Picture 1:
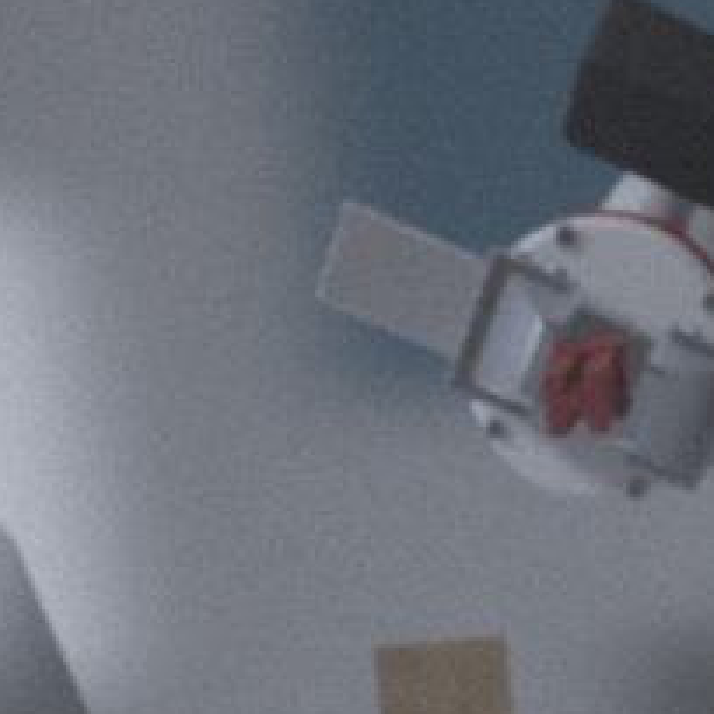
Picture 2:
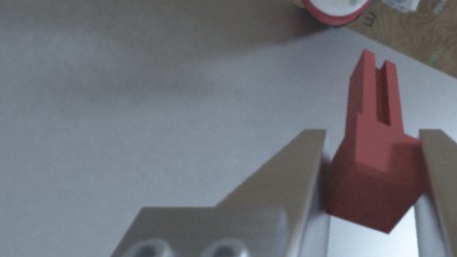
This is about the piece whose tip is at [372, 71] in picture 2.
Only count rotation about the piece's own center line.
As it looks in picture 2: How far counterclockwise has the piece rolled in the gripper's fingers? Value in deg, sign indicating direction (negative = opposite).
-27.0
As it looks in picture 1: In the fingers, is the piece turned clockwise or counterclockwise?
counterclockwise
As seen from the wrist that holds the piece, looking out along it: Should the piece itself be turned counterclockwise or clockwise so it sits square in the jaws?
counterclockwise
